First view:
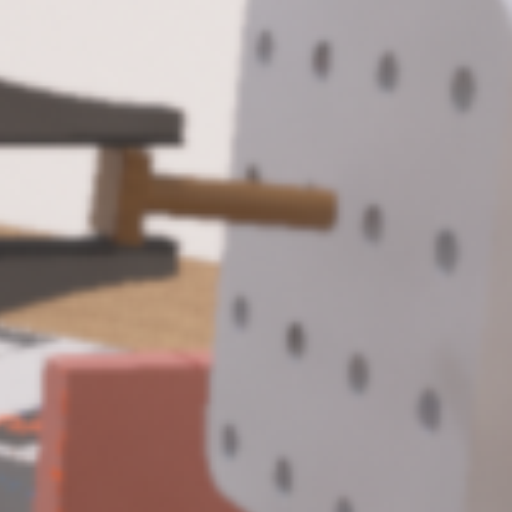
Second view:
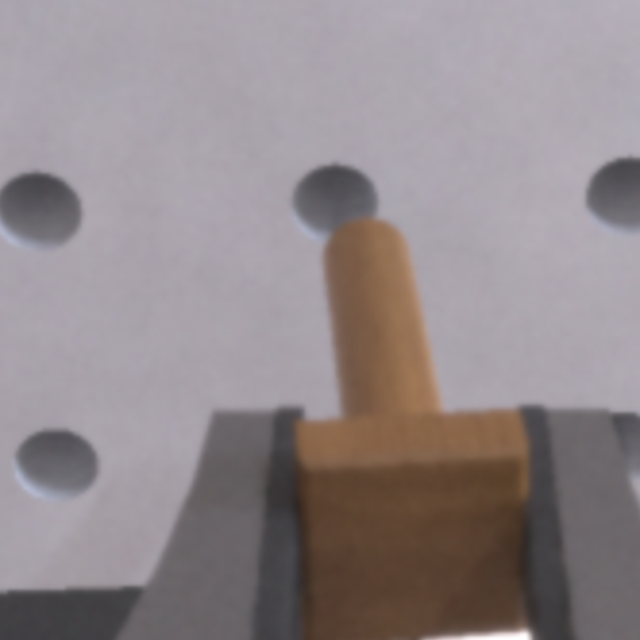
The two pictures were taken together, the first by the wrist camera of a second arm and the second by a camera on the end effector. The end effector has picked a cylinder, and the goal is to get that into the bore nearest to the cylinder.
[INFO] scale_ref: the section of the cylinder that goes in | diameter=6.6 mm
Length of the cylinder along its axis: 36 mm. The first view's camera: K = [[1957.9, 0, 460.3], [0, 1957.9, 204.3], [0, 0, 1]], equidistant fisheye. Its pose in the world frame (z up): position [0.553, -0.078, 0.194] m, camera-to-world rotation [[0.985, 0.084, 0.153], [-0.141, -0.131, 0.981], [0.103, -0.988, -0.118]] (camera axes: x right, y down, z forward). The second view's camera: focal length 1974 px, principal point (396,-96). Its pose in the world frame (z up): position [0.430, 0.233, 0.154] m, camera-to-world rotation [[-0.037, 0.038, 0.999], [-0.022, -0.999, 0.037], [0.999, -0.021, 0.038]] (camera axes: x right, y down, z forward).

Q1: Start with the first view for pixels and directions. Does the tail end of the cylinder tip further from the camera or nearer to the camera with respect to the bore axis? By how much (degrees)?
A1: 0 deg
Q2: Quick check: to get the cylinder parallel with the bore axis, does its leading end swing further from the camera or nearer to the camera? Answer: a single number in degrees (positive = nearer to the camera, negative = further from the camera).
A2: 0
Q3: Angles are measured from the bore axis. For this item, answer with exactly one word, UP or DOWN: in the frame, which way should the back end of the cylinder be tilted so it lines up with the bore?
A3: DOWN
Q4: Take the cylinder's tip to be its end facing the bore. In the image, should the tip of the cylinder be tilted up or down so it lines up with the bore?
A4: up
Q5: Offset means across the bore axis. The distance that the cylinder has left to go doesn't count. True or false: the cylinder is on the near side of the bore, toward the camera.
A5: True
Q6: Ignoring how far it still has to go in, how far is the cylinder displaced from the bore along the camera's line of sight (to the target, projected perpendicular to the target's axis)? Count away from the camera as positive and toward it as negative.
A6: -0.8 mm
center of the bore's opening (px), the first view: (372,226)
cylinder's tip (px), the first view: (329,210)
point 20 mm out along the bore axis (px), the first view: (251,222)
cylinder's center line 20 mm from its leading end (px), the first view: (205,199)
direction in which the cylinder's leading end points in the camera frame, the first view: [0.87, 0.08, 0.49]
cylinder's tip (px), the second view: (366,258)
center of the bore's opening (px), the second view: (334,204)
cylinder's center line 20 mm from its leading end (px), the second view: (390,405)
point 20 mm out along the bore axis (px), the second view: (338,340)
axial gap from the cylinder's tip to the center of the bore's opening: 0.78 cm
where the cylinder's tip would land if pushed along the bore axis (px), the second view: (363,209)
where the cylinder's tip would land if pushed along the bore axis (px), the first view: (375,212)
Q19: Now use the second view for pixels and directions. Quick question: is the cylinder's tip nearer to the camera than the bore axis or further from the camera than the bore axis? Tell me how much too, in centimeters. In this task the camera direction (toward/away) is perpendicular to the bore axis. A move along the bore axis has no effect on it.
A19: 0.05 cm further
